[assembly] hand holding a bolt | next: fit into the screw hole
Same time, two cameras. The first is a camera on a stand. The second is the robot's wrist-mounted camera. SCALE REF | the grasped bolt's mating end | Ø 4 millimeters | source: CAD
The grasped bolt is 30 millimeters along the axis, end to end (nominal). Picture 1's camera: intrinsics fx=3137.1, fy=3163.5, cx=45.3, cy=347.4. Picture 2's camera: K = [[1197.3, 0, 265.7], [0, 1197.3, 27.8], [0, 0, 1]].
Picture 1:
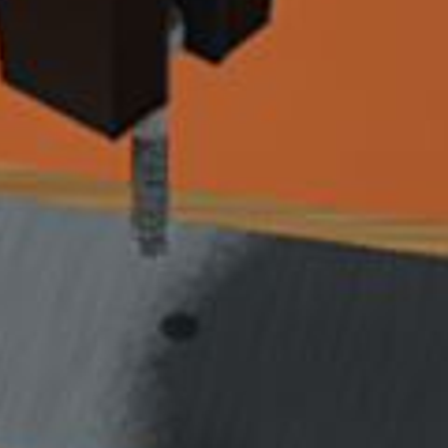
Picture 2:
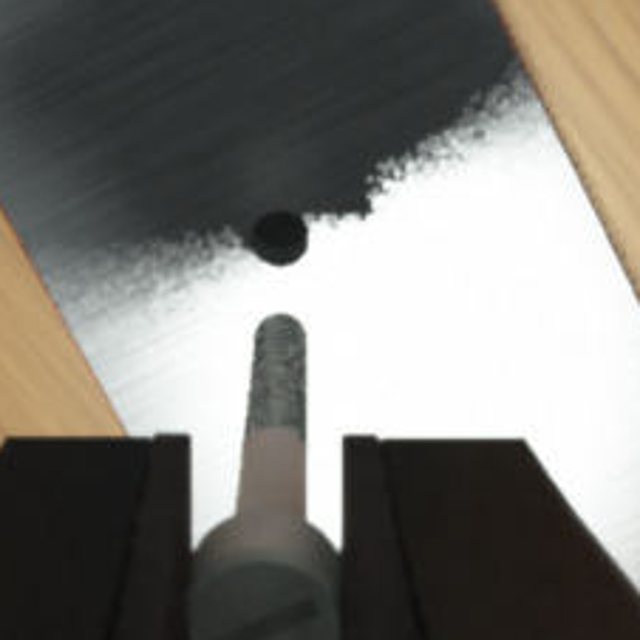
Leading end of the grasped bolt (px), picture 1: x=151, y=247
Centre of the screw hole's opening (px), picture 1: x=179, y=327
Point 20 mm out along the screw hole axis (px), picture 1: x=179, y=184
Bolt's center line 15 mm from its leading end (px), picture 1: x=148, y=133
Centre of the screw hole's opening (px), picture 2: x=280, y=239
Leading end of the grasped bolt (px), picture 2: x=280, y=336
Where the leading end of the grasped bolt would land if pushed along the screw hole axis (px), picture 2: x=280, y=287
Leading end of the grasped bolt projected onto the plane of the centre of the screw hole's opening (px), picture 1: x=152, y=312
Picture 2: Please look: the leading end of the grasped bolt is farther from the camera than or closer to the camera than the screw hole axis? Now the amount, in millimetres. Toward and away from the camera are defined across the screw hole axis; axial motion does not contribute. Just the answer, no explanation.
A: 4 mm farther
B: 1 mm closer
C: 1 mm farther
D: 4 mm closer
A
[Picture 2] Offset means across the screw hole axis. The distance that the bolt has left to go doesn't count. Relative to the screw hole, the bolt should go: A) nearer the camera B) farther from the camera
A
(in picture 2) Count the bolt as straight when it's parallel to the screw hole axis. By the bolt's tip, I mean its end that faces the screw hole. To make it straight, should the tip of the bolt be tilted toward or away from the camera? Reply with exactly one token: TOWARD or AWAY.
AWAY
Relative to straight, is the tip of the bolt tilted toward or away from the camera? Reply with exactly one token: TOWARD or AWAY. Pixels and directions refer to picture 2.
TOWARD
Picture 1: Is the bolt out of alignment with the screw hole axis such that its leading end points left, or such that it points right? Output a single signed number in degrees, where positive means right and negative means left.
1
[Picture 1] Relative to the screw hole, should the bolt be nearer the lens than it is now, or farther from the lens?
Nearer
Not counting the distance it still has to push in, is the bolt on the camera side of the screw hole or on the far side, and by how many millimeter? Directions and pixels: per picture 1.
On the far side, 2 mm.
